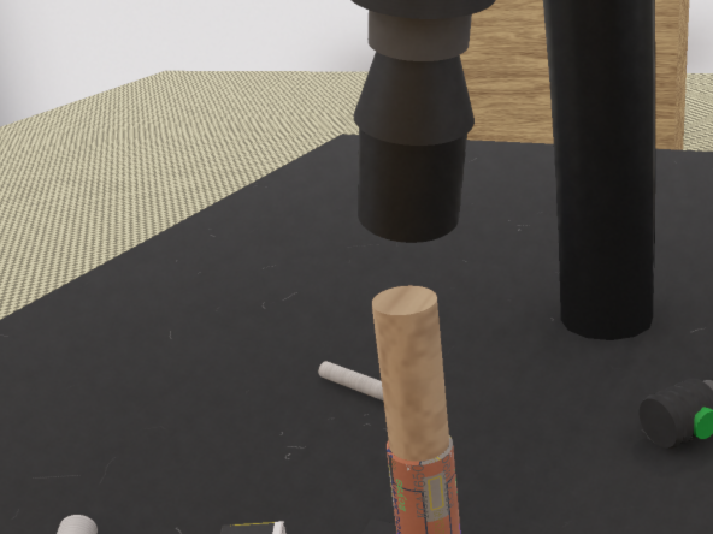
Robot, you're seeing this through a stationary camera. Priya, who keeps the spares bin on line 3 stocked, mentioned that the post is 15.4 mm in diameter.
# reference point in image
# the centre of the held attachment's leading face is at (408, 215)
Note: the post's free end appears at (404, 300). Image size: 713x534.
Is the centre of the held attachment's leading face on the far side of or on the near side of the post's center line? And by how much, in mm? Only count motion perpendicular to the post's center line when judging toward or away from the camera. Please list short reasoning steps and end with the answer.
Leading end at (408, 215), post at (404, 300)
Gap along the axis ≈ 21.4 mm
Pushed straight on, it lands at (416, 300)
Its miss has a component of 1.3 px to the near side
Scale that way ≈ 1.87 px/mm
Offset = 1.3 / 1.87 = 0.7 mm
So: 0.7 mm to the near side
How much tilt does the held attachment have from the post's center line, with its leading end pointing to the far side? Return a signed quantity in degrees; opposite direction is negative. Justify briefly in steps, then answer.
If it were straight, the held attachment would be seen about 69° from end-on
It's seen about 58° from end-on
Its top leans 69 - 58 = 11° to the near side, so its leading end points to the far side
So: 11
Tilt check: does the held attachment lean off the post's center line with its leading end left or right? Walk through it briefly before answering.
Leading end at (408, 215)
30 mm back along its center line: (415, 90)
If it were straight, that would be at (395, 82)
The difference has a component of 19.0 px right
At about 4.84 px/mm, that's 19.0 / 4.84 = 3.9 mm
Its top leans asin(3.9 / 30) = 7° that way, so its leading end points left
So: left
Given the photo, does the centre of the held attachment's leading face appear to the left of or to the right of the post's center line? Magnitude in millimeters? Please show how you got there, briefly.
Leading end at (408, 215), post at (404, 300)
Gap along the axis ≈ 21.4 mm
Pushed straight on, it lands at (416, 300)
Its miss has a component of 12.1 px right
Scale that way ≈ 4.25 px/mm
Offset = 12.1 / 4.25 = 2.8 mm
So: 2.8 mm right
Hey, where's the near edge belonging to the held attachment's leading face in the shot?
(409, 243)
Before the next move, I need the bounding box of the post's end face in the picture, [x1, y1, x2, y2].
[371, 285, 436, 315]
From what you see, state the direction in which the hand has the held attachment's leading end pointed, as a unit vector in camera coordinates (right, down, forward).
[-0.02, 0.80, 0.60]
